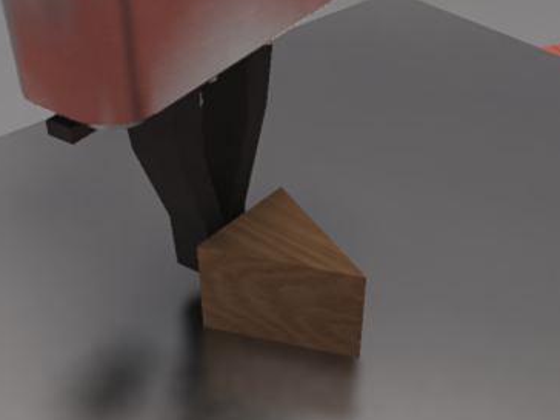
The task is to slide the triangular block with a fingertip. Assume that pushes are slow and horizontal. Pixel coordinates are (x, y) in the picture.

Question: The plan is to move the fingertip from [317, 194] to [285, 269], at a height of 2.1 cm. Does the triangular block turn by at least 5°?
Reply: Yes
